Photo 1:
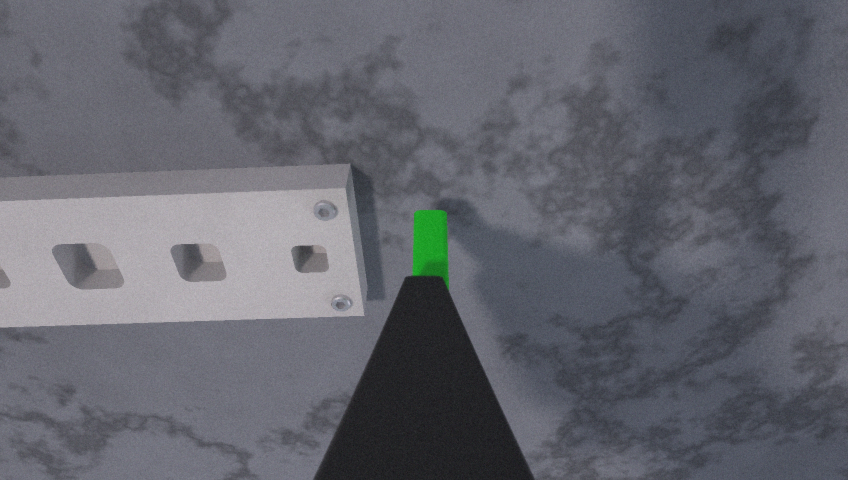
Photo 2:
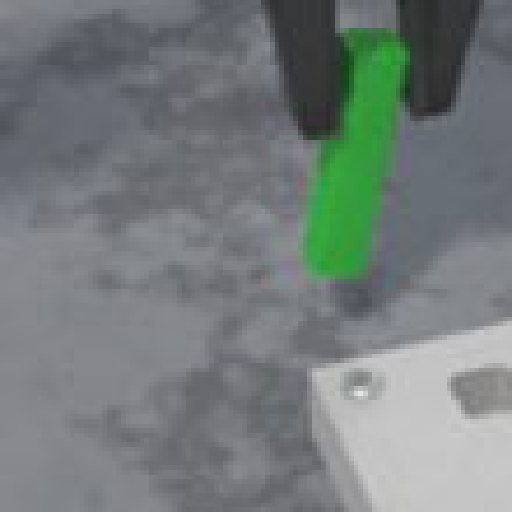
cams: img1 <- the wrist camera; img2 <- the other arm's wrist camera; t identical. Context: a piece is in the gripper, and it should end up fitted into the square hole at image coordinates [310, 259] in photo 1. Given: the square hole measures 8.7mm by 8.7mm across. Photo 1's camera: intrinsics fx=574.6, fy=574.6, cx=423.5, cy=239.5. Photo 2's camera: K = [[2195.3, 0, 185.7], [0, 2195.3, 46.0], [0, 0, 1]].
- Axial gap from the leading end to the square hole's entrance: 1 mm
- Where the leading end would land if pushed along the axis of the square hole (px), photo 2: [332, 265]
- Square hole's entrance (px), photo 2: [488, 391]
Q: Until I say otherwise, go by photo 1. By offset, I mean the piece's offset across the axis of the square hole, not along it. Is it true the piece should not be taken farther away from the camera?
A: No
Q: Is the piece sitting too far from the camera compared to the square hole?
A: No
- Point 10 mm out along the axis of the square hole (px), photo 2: [488, 331]
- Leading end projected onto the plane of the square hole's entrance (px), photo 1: [430, 219]
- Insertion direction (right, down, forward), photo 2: [0.07, 0.83, 0.56]
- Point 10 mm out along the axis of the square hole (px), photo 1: [303, 285]
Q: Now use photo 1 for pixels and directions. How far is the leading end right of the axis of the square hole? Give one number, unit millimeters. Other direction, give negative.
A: 27
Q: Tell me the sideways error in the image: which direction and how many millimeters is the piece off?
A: Right, 27 mm
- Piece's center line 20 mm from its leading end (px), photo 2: [356, 139]
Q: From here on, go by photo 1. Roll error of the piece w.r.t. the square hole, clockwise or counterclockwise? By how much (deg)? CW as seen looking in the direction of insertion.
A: 3° clockwise
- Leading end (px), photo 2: [332, 259]
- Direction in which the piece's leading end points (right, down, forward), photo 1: [0.01, -0.74, 0.67]
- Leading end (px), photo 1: [430, 221]
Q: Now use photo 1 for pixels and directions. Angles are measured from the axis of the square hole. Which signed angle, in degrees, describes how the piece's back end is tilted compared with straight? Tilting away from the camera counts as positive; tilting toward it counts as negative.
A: +11°
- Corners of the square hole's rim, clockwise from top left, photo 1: [289, 246], [325, 244], [330, 272], [296, 273]
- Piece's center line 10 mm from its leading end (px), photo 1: [430, 254]
